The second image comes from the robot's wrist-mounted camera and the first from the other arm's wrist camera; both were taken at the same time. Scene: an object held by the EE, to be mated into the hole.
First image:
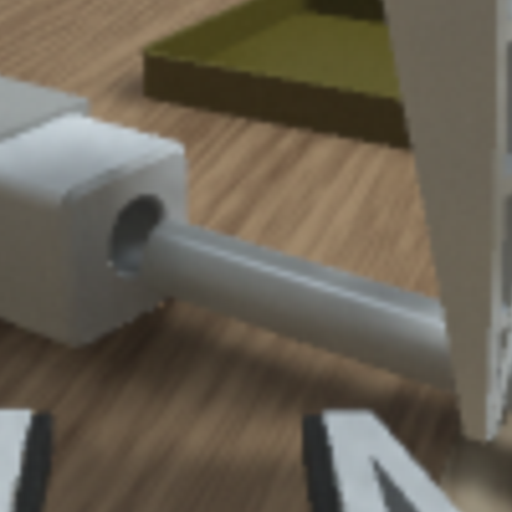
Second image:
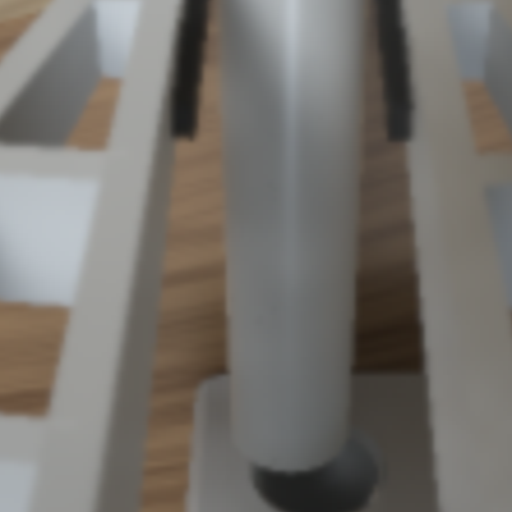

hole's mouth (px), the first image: (139, 236)
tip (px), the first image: (165, 255)
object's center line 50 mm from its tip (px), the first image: (368, 322)
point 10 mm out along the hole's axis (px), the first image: (176, 248)
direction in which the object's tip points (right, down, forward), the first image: [-0.78, -0.19, 0.60]
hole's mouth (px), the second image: (318, 469)
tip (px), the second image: (290, 428)
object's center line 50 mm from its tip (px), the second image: (291, 165)
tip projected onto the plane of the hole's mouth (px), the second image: (290, 442)
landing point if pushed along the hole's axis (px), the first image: (152, 251)
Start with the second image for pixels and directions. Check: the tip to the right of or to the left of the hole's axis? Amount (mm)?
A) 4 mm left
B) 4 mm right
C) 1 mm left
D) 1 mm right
A
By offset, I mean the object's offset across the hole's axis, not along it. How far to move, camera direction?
5 mm toward the camera.
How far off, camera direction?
5 mm too far from the camera.
